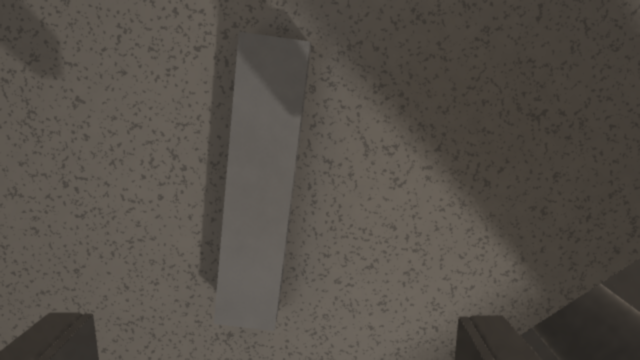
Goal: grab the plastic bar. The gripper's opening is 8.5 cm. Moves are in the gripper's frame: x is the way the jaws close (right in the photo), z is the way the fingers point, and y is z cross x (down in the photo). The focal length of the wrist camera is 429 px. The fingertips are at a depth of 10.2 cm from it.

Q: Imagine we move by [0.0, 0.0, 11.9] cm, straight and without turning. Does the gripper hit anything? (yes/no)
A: yes

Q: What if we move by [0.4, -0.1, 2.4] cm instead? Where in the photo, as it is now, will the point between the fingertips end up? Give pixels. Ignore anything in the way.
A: [296, 293]

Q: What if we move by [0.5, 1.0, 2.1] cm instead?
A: [299, 329]

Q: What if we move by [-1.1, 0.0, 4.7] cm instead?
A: [258, 262]

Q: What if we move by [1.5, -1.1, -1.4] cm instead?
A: [343, 338]
